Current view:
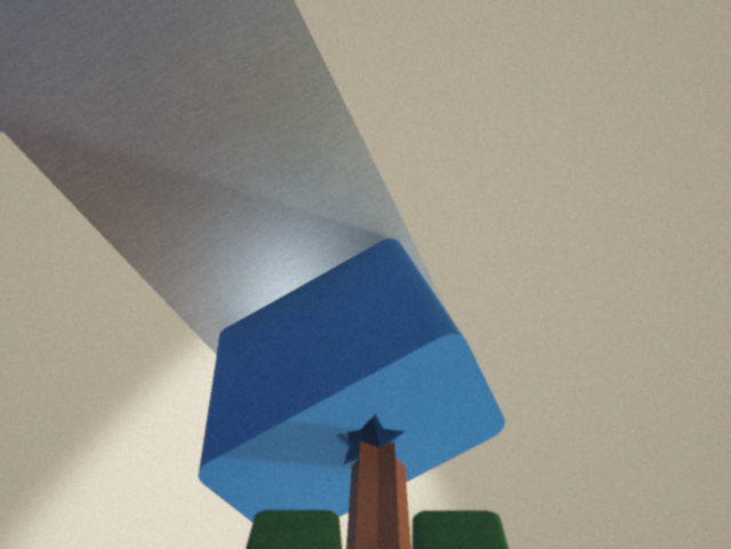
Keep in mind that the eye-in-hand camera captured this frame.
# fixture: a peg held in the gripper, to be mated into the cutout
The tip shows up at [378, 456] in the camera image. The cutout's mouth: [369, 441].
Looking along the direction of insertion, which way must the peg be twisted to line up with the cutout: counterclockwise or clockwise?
counterclockwise

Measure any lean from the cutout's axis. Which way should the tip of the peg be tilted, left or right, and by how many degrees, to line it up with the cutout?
Left, 12.3 degrees

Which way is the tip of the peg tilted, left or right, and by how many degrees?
Right, 12.3 degrees

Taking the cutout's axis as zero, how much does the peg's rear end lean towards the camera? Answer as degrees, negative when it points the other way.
6.6

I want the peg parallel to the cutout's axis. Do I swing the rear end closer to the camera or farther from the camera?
farther

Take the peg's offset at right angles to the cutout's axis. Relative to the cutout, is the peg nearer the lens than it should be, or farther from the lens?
Farther

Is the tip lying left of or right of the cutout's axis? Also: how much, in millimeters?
right, 0.8 mm

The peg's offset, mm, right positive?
0.8 mm
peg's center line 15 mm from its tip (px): [378, 543]
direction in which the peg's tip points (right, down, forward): [0.03, -0.41, 0.91]
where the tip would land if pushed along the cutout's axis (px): [377, 452]
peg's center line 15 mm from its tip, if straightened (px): [402, 545]
